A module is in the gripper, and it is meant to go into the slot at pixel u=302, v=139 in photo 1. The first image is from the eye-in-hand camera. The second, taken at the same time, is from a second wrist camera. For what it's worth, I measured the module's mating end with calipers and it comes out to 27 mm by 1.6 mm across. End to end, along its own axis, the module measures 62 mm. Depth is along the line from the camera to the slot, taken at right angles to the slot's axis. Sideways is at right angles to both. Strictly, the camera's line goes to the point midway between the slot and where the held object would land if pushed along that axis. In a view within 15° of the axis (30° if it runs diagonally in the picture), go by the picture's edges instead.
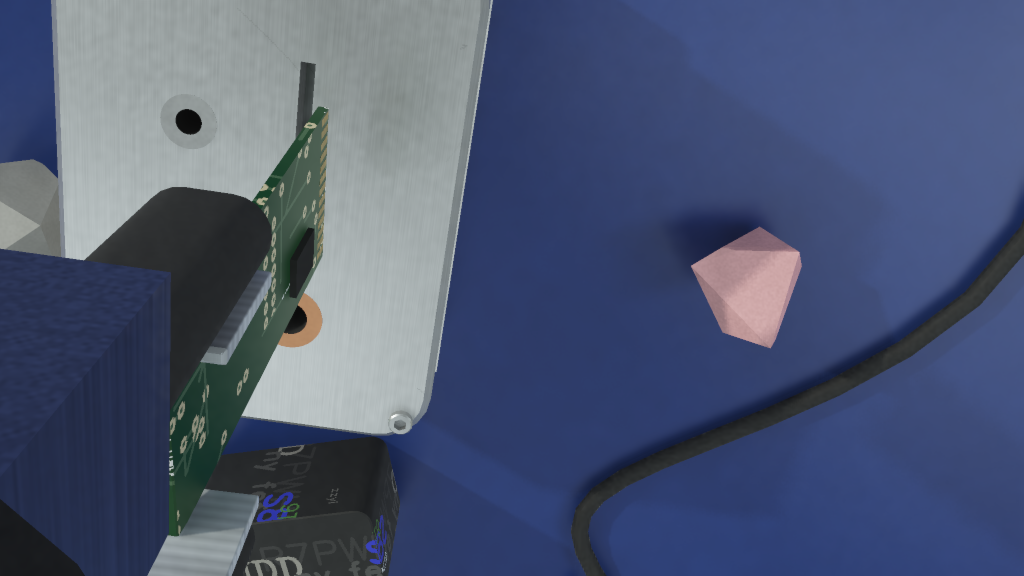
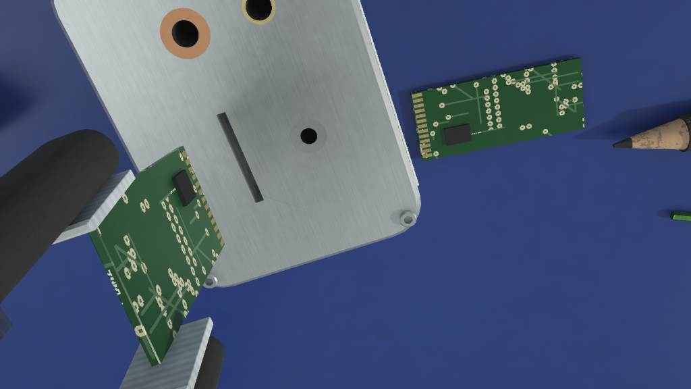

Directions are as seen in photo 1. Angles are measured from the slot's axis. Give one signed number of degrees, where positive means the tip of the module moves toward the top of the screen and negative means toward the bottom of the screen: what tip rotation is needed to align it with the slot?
-9
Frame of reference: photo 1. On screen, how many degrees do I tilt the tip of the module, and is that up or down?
9°, down
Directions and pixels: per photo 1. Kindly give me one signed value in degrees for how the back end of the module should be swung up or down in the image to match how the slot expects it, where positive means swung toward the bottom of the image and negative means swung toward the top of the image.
-9°
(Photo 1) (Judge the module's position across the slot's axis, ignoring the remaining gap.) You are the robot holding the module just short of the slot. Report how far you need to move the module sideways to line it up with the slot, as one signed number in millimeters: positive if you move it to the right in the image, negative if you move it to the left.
-7.1 mm
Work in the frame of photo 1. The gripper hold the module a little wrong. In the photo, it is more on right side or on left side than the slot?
Right side
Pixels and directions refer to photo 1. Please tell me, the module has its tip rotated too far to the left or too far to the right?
Too far to the right.
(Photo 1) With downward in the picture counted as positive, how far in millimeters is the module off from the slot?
+1.6 mm
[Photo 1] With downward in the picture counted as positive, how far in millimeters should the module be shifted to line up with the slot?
-1.6 mm
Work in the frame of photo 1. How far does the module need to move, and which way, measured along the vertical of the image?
1.6 mm toward the top
